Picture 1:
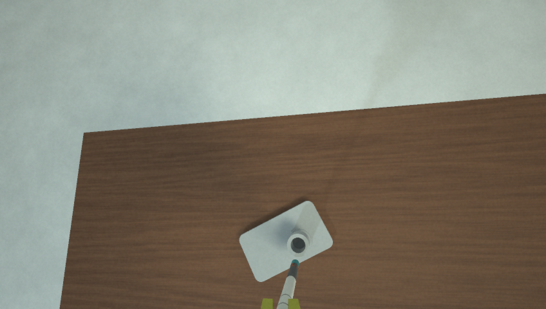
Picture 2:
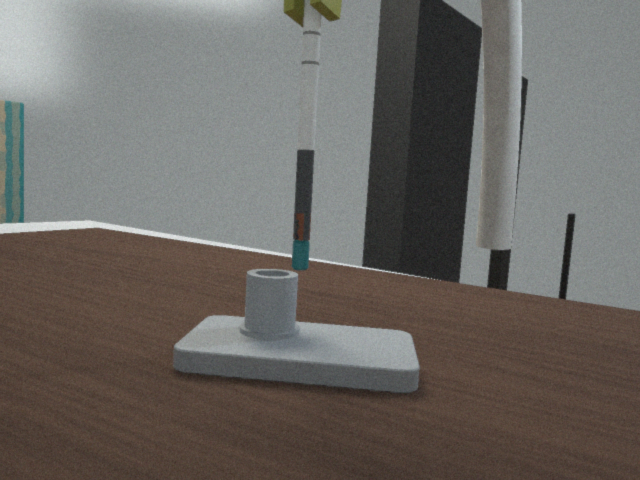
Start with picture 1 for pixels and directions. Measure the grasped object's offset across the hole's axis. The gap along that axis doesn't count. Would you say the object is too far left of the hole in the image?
Yes
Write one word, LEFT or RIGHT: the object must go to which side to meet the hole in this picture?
RIGHT
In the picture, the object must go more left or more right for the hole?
More right
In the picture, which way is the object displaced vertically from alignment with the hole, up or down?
Down
